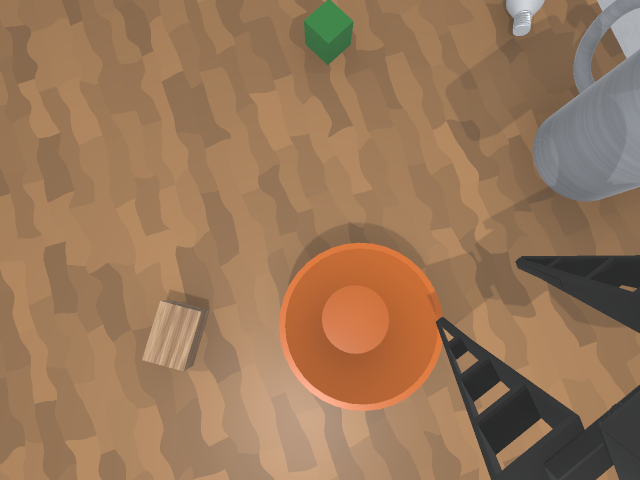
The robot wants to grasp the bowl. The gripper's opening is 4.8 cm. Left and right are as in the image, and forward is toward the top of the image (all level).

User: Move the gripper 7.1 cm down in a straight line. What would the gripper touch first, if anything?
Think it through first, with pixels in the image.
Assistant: Path of the gripper's tip: (480, 291) to (437, 291)
Height above the table: 6.7 cm to -0.4 cm
After 3.1 cm, a finger hits the bowl at (428, 318).
Answer: The bowl
